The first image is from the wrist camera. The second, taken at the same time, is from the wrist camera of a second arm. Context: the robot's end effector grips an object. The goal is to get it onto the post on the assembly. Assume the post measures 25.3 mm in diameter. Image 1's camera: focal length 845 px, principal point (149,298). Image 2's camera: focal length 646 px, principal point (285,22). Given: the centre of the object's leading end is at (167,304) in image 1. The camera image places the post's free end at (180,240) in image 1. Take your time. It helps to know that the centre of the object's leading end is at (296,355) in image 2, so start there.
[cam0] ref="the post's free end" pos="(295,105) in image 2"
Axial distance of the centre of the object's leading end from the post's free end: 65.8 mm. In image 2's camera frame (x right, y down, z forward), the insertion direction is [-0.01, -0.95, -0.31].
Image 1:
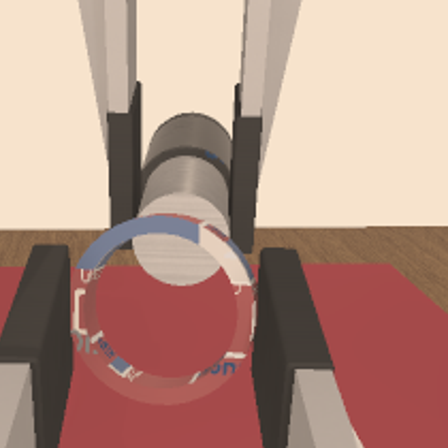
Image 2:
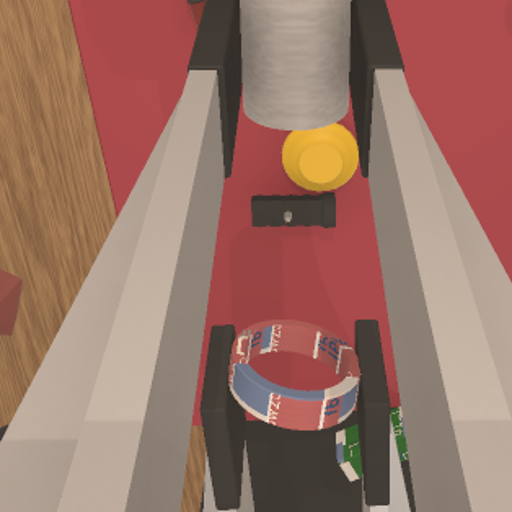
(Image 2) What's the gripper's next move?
Swing the object's rear end 9° right and 13° farther from the camera, pivoting on its leading end. Move the object 10.2 mm farther from the camera. Then slide it straight on.
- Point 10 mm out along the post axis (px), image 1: (179,253)
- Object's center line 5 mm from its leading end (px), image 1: (162,309)
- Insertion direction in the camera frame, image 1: [0.07, -0.39, 0.92]
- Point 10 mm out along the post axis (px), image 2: (296,142)
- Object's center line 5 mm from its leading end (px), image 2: (293,373)
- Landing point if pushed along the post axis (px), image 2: (295,125)
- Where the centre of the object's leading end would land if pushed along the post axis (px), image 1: (181,202)
